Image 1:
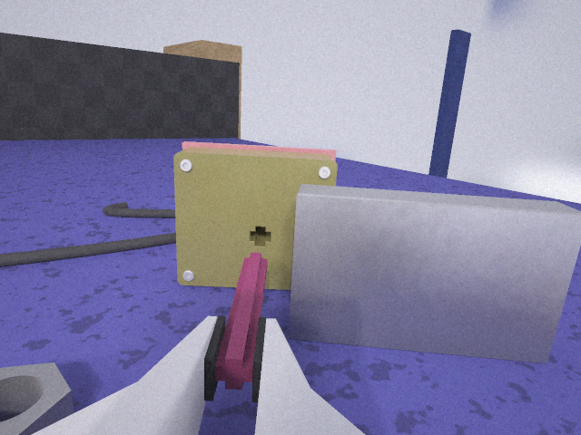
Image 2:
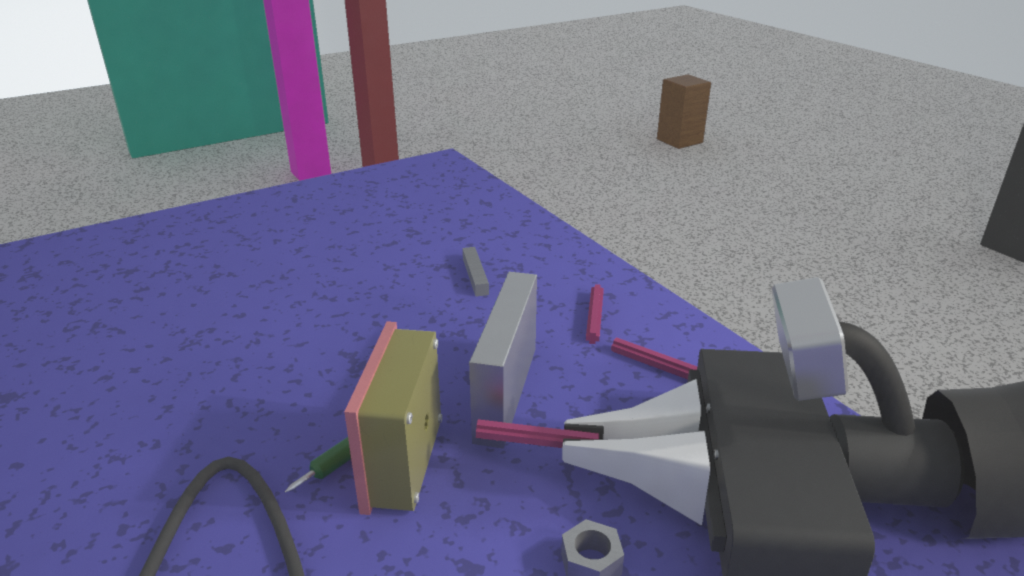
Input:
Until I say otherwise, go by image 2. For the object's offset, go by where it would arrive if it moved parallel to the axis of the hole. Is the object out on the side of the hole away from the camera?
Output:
Yes
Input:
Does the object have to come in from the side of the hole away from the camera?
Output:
Yes
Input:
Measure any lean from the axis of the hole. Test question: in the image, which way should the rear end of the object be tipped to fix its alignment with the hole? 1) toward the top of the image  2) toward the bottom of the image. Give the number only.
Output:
1
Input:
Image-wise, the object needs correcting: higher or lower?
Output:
Higher
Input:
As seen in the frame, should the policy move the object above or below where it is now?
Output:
Above
